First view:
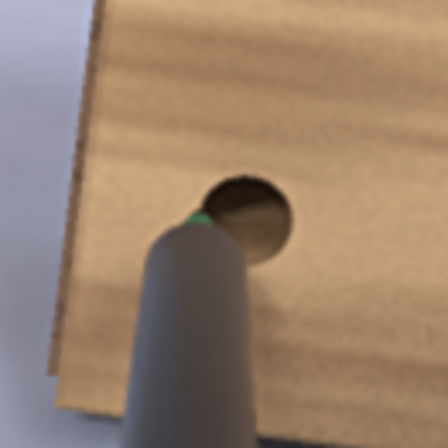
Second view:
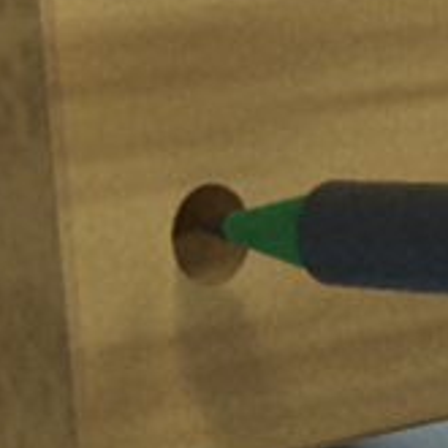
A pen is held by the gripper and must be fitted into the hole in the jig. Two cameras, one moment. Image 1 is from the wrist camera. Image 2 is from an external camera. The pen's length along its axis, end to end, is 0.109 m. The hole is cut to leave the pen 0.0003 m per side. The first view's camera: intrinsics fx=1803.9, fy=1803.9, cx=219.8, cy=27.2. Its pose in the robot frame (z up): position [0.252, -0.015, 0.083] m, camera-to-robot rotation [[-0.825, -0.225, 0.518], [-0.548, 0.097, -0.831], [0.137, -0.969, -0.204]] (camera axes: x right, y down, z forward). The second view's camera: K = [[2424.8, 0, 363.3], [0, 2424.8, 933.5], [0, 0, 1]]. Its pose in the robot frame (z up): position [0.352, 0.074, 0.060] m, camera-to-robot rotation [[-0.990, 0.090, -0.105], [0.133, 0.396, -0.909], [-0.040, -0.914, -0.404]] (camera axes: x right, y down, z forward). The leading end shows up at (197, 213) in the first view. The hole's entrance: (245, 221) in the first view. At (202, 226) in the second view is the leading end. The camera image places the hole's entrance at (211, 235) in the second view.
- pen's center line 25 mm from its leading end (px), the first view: (194, 295)
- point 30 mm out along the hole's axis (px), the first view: (243, 335)
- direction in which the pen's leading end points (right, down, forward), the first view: [0.00, -0.16, 0.99]
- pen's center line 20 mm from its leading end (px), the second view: (346, 233)
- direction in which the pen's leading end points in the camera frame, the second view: [-0.65, -0.24, 0.72]
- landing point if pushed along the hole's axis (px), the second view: (169, 221)
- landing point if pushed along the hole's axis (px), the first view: (199, 197)
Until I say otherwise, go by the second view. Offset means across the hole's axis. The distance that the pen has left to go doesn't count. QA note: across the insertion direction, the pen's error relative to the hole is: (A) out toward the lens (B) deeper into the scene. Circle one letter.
A
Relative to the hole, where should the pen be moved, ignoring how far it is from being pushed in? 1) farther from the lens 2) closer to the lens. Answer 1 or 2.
1
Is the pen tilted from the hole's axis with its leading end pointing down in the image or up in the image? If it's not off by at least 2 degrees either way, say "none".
down
